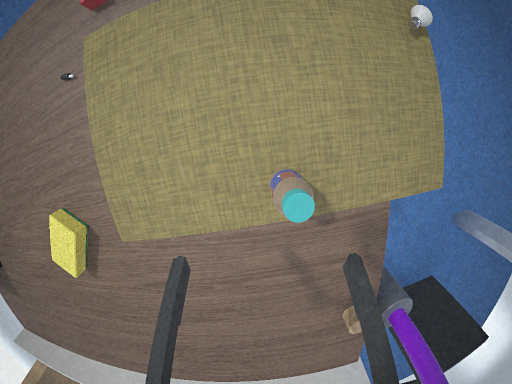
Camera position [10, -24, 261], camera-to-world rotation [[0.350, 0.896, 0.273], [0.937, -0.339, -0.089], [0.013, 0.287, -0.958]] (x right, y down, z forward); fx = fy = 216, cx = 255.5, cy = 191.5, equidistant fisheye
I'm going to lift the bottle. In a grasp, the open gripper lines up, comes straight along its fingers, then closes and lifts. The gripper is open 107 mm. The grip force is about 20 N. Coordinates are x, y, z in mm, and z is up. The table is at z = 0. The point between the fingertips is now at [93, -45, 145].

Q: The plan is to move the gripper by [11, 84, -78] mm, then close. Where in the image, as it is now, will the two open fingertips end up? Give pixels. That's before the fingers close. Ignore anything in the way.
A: [293, 199] and [387, 198]

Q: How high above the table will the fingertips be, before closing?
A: 67 mm

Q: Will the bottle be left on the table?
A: Yes

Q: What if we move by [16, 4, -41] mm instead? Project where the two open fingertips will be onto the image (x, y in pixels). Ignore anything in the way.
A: [213, 249] and [335, 246]

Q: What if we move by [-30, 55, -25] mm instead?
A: [249, 185] and [387, 185]
